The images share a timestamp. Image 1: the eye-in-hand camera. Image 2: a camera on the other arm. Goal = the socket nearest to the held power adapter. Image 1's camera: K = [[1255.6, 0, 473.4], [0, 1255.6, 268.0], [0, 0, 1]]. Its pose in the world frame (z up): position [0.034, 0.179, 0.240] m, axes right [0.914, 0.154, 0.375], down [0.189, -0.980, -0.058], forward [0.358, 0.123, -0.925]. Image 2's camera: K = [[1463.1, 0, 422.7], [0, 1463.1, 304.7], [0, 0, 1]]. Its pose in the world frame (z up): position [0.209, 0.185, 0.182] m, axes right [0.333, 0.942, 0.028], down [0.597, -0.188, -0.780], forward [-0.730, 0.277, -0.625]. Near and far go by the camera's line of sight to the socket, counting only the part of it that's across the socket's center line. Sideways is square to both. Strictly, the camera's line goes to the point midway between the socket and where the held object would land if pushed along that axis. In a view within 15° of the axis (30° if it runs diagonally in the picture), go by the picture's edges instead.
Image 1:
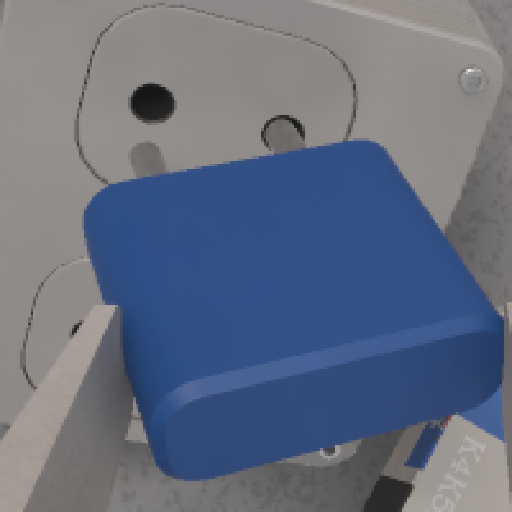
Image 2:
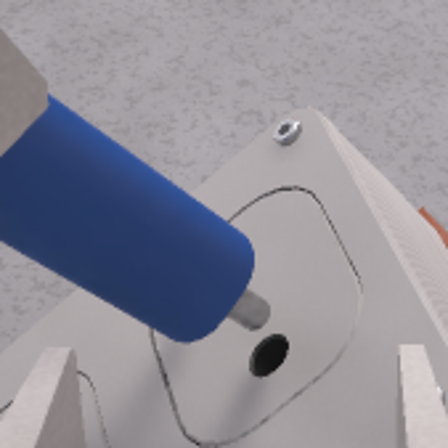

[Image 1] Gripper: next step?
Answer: Swing the held power adapter's back end 11.8° left and 4.7° closer to the camera, pivoting on its tip. Roll it 19.0° clockwise, as seen from its back end. Move the held power adapter 1.1 mm right. Then slide it straight in.
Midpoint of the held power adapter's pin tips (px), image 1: x=212, y=142
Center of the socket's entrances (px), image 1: x=218, y=119
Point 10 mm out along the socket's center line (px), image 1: x=222, y=152
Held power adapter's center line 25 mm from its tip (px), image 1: x=263, y=243
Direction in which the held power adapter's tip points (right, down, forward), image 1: [-0.40, -0.58, 0.71]
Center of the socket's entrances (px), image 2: x=250, y=310
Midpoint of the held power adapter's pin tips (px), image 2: x=213, y=282
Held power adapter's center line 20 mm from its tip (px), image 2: x=115, y=218
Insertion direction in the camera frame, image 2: [0.54, 0.51, 0.67]
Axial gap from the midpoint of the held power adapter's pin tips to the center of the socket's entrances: 6.6 mm
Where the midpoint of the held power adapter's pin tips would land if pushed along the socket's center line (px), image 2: x=245, y=308
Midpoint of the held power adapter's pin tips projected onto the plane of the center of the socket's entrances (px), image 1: x=211, y=121
